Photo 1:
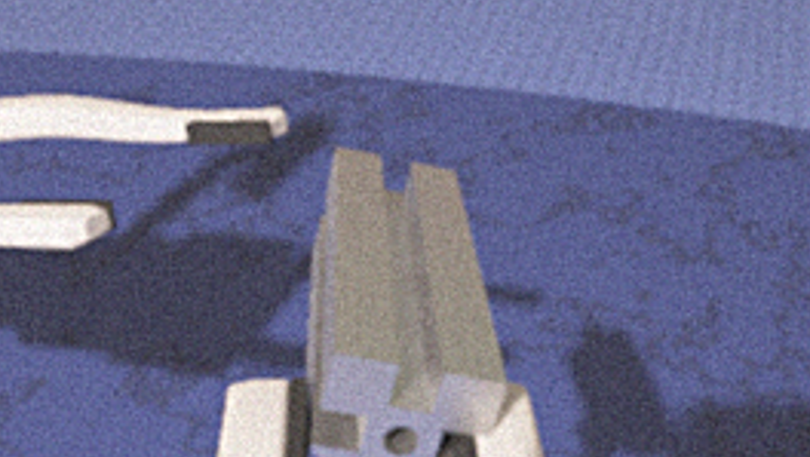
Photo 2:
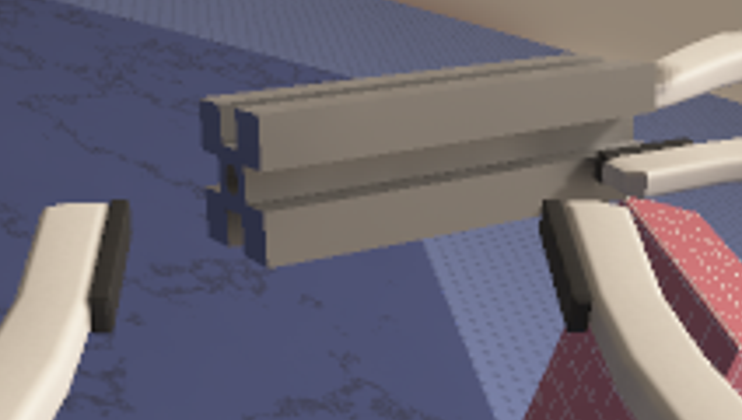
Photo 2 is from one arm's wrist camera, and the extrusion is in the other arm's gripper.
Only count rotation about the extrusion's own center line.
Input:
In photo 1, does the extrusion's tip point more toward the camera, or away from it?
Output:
Away
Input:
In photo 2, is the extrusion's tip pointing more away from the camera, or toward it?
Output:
Toward
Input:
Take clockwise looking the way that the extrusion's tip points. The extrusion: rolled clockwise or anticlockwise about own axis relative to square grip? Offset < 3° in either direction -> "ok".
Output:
Clockwise
